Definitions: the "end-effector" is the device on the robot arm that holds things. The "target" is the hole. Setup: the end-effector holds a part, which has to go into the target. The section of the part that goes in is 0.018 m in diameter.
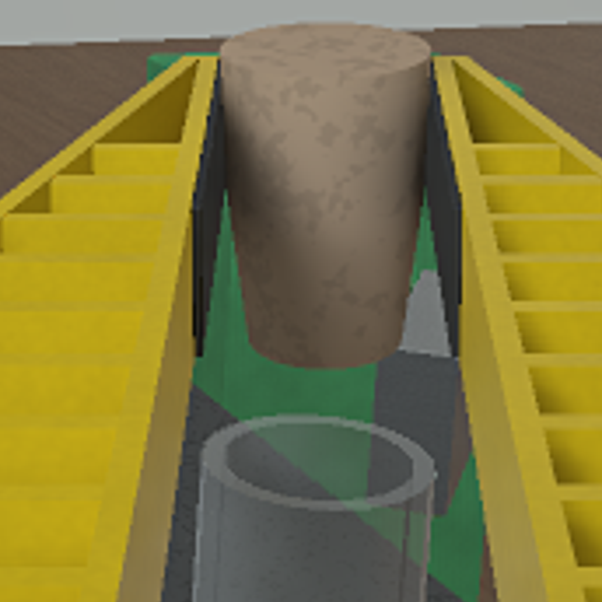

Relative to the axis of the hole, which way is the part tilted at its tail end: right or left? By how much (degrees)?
Left, 4 degrees
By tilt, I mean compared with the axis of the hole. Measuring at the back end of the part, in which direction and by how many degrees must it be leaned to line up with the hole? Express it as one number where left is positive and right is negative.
-4°
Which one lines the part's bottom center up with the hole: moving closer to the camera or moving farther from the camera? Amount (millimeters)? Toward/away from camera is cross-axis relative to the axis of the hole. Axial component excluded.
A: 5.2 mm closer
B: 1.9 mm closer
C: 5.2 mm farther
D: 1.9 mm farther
C
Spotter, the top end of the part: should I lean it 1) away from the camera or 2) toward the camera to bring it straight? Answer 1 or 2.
1
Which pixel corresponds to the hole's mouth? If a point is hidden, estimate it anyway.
(318, 459)
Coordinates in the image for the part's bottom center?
(325, 337)
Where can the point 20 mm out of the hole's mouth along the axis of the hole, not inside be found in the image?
(333, 260)
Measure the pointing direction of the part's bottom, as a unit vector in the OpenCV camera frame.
[0.00, 0.98, 0.21]
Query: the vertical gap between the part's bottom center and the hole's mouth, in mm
14.2 mm
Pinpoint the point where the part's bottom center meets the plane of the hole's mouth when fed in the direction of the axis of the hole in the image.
(314, 481)
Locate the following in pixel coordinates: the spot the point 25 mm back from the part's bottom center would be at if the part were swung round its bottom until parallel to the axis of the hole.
(344, 75)
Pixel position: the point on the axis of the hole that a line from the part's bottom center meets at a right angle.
(329, 319)
